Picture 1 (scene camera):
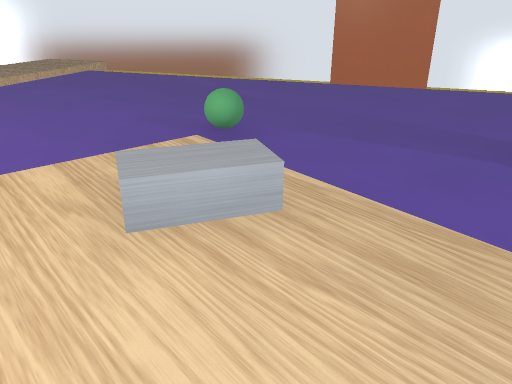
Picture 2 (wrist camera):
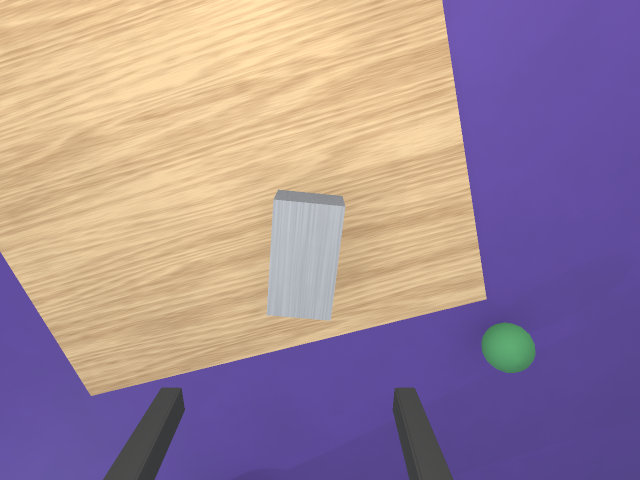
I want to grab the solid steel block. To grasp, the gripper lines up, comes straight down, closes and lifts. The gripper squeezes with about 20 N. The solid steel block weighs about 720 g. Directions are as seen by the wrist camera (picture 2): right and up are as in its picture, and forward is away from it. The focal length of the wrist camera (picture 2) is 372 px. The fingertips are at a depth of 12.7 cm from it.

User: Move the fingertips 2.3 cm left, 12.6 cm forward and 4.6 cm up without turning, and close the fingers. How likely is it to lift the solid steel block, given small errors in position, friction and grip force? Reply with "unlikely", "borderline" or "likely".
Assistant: unlikely

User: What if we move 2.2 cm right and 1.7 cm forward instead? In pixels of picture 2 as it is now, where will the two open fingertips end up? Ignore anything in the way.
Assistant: (255, 379) and (440, 380)

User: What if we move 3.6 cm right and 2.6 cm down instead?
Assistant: (289, 474) and (498, 474)

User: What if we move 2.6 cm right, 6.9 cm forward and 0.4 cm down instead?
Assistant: (281, 351) and (417, 351)

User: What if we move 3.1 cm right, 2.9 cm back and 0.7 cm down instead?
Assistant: (258, 473) and (531, 473)

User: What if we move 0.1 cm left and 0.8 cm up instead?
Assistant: (181, 376) and (391, 376)

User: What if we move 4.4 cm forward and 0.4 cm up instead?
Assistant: (218, 349) and (374, 350)

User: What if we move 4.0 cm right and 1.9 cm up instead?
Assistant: (300, 344) and (509, 344)
